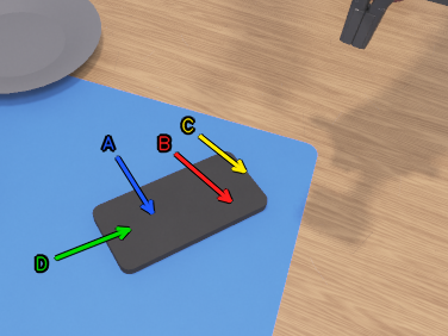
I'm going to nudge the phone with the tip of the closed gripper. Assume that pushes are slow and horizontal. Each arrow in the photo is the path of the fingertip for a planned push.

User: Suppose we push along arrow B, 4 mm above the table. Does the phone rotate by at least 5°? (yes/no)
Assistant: yes
